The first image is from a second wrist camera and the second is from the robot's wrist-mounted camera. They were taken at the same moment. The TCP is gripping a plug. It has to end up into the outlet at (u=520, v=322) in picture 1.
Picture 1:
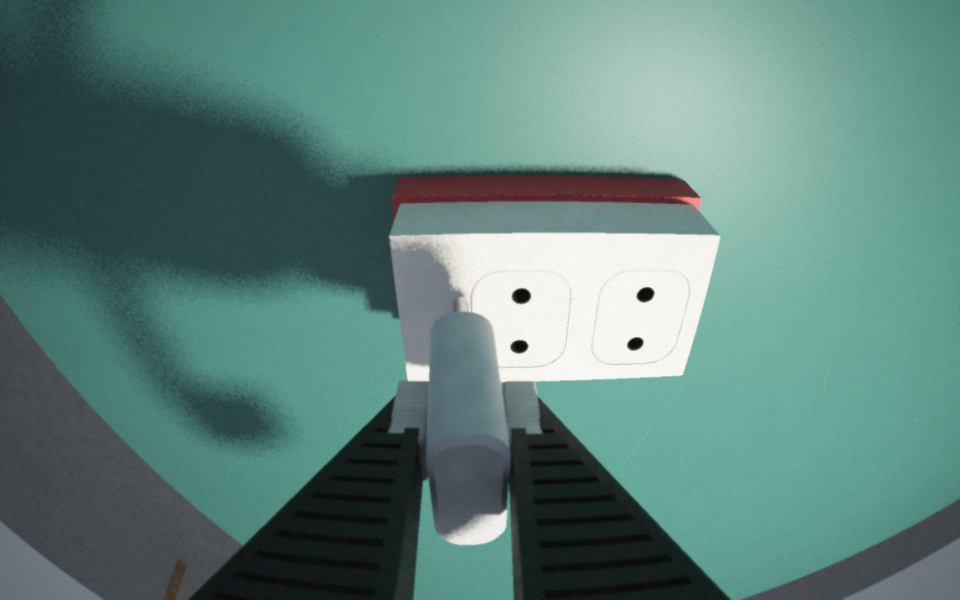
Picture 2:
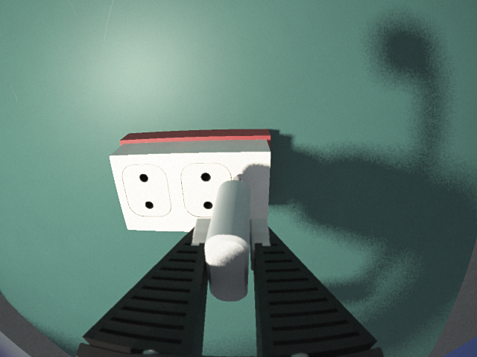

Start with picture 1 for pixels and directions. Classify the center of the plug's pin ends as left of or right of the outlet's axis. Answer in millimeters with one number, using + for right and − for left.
-17.7
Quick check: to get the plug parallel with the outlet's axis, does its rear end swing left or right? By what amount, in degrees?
Left, 3.2°
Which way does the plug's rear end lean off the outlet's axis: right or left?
Right
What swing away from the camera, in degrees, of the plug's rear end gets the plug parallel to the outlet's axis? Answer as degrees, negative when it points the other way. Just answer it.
1.6
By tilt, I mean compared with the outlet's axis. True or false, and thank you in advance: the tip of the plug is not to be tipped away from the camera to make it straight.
True
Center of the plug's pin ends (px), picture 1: (461, 329)
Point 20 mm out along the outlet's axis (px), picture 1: (525, 366)
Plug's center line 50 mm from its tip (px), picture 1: (467, 461)
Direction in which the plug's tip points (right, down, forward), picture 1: [-0.06, -0.54, 0.84]
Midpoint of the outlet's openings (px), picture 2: (206, 191)
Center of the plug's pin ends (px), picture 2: (236, 193)
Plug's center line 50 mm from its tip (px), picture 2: (229, 255)
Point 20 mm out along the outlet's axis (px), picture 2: (202, 210)
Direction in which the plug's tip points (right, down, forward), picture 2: [0.06, -0.47, 0.88]
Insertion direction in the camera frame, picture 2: [0.00, -0.44, 0.90]
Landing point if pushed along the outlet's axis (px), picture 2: (237, 191)
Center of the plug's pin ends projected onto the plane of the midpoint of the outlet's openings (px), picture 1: (461, 323)
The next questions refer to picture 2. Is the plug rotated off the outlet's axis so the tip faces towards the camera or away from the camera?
Towards
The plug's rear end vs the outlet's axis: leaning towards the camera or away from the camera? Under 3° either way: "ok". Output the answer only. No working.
ok
